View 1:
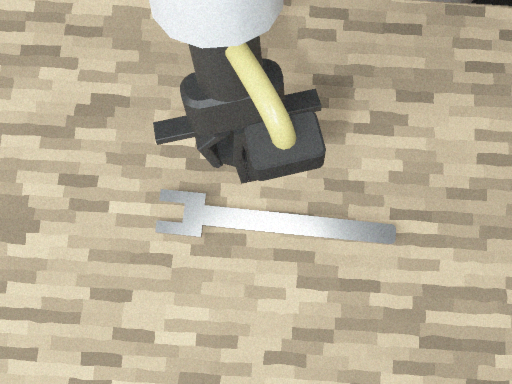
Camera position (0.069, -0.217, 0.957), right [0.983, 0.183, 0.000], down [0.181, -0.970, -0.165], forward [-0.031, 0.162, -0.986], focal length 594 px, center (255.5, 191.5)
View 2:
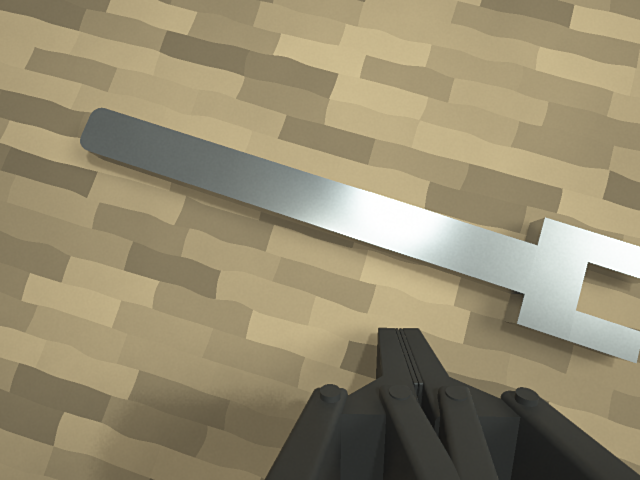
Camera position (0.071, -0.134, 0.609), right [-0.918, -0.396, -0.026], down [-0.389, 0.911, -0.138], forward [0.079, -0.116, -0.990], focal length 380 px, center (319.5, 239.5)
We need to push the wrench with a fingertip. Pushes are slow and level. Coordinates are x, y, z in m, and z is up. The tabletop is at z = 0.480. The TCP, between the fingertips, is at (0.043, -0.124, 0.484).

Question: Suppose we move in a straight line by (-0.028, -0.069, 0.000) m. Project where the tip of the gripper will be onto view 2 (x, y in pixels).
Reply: (554, 195)

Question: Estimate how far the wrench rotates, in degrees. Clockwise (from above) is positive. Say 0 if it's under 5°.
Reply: -23

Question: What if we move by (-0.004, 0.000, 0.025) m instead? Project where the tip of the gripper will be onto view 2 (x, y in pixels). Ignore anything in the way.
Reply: (430, 382)
